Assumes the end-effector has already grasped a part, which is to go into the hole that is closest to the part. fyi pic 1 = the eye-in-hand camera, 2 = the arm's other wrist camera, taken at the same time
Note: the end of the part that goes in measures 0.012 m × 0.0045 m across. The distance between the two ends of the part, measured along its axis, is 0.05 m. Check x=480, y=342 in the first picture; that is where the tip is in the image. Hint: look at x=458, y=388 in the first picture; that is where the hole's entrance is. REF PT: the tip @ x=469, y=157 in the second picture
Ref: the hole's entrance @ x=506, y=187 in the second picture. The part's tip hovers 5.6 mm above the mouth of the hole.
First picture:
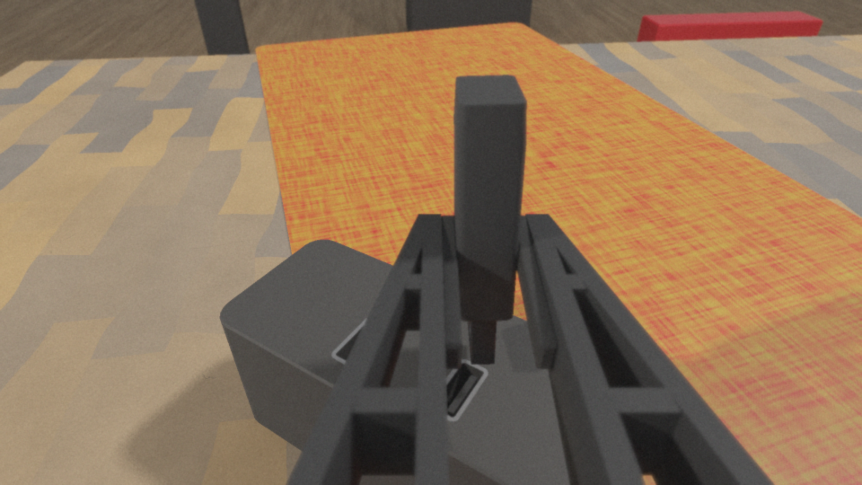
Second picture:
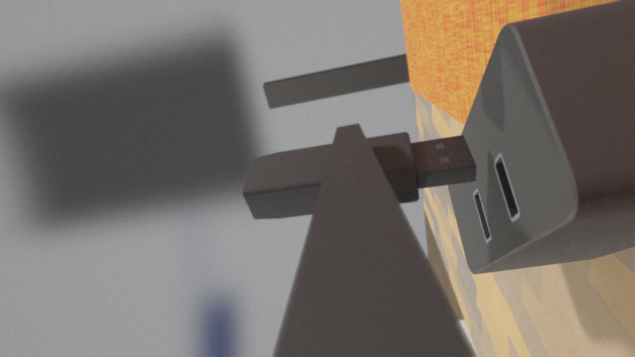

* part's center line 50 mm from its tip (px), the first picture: x=488, y=90
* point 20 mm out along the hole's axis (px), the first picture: x=462, y=315
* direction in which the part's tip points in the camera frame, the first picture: [0.02, 0.84, 0.54]
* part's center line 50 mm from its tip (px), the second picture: x=256, y=187
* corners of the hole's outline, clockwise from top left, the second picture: x=501, y=155, x=518, y=212, x=511, y=218, x=495, y=164
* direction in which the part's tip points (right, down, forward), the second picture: [0.97, -0.14, -0.20]
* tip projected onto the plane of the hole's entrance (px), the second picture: x=496, y=152
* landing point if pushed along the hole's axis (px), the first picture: x=478, y=361
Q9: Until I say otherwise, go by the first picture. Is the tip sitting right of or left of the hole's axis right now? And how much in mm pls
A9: right, 4 mm
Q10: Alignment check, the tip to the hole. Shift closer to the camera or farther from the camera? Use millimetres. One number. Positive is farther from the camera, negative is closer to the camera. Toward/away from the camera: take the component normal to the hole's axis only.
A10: -7
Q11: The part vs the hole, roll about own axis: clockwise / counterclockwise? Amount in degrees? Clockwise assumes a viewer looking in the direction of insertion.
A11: counterclockwise, 32°
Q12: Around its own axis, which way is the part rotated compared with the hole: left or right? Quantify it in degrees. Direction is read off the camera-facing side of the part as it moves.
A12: right, 32°
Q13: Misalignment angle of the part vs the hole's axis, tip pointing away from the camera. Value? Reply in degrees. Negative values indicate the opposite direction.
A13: -4
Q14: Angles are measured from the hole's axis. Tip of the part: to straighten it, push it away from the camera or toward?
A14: Away
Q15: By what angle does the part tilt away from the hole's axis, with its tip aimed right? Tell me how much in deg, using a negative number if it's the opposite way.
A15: 2
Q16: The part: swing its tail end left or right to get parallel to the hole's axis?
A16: right
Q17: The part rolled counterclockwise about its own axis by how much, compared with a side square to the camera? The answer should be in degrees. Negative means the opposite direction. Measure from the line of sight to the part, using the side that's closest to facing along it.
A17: 6
